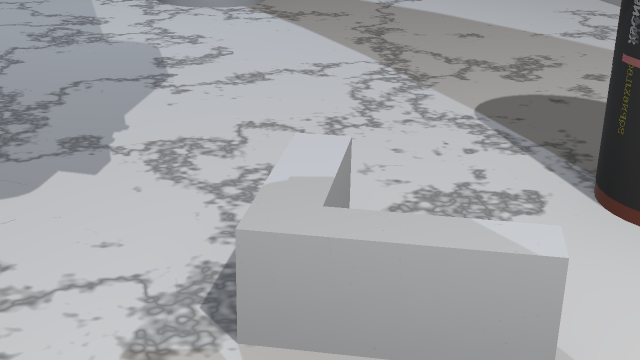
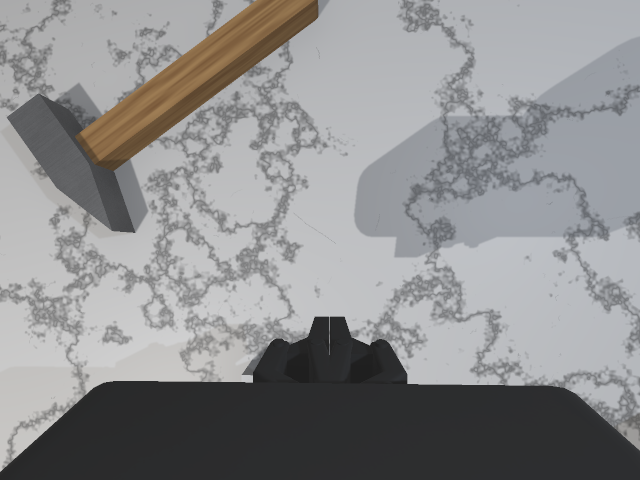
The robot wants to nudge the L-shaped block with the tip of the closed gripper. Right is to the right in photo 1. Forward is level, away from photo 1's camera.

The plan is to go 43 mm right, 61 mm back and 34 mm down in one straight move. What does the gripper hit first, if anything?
Nothing
